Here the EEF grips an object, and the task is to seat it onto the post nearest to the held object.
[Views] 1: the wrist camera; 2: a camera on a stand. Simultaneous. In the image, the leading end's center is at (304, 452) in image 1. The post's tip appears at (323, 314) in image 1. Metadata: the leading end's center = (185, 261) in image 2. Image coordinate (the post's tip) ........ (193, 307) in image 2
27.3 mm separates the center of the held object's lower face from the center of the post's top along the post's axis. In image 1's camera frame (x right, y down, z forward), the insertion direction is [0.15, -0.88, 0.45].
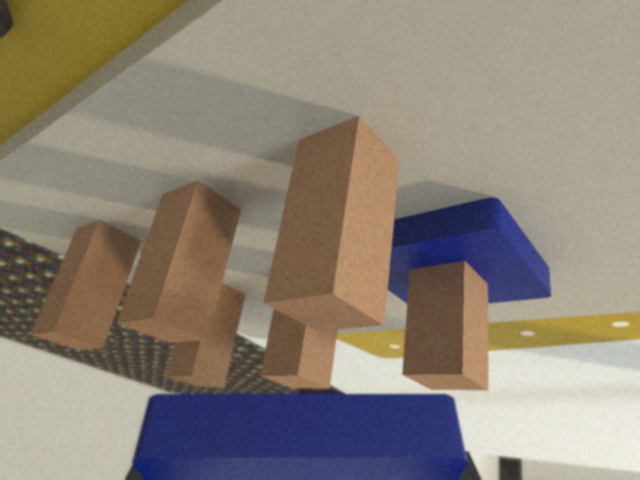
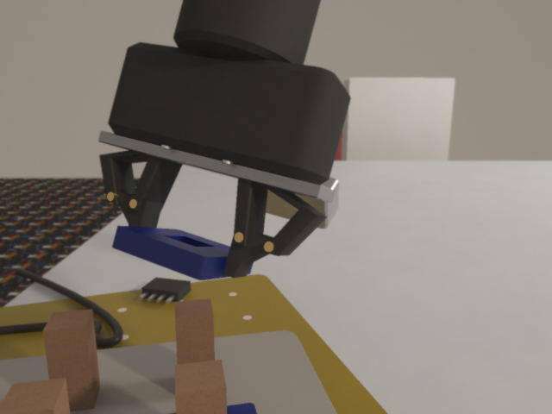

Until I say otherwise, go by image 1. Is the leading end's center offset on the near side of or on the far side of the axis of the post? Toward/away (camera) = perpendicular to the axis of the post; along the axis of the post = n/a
Far side
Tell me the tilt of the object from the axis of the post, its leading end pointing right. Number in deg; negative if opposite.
-7.6
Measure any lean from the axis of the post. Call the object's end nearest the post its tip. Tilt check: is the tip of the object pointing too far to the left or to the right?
left
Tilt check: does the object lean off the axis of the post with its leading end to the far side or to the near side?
Far side
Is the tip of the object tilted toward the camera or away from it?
away
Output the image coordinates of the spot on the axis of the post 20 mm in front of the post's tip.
(309, 410)
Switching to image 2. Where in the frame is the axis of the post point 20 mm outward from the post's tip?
(192, 271)
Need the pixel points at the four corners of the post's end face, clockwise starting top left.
(174, 301), (210, 298), (213, 314), (174, 318)
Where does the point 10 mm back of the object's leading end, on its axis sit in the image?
(190, 241)
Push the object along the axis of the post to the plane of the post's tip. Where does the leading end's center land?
(187, 312)
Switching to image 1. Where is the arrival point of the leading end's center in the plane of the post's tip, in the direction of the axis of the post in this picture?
(324, 322)
